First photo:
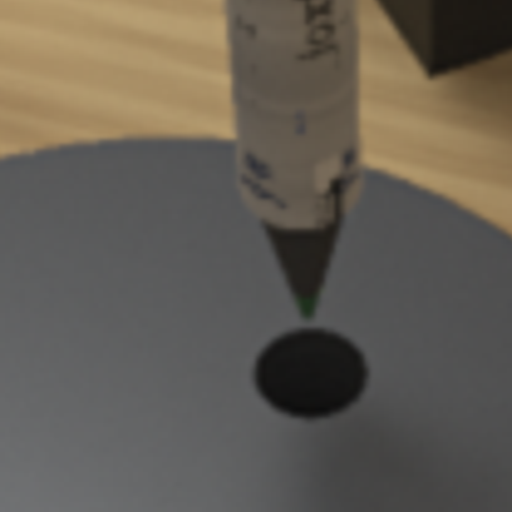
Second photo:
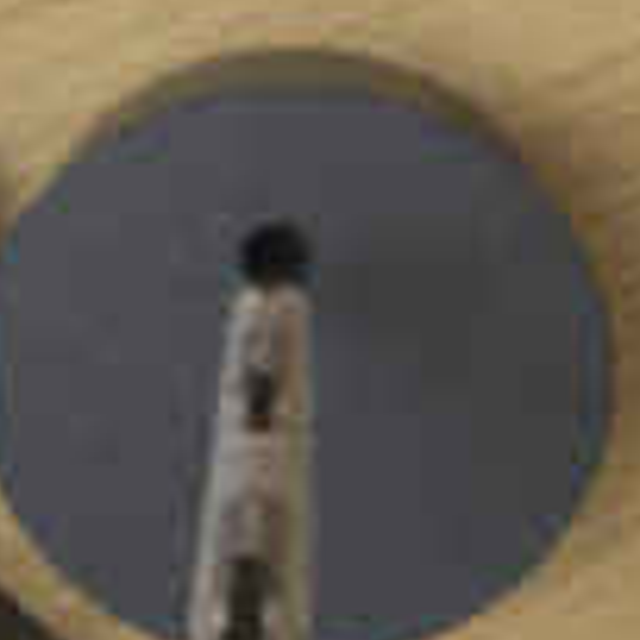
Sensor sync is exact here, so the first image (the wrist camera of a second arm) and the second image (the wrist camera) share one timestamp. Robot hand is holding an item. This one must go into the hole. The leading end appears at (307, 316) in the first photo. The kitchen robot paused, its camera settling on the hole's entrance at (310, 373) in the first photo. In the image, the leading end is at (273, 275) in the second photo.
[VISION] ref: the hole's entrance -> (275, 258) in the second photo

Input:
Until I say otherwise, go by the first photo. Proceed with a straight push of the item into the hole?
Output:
Yes. It's lined up and straight, so slide it straight in.
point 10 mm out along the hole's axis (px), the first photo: (307, 310)
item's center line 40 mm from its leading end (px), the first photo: (292, 22)
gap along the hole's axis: 9.1 mm
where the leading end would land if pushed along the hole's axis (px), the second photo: (275, 258)
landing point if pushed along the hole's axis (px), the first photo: (310, 373)
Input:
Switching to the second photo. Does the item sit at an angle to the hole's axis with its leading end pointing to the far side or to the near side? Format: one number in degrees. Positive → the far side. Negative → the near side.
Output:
0
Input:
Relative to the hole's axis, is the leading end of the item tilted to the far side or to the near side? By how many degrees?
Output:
0°
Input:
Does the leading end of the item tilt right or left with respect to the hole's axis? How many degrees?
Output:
0°
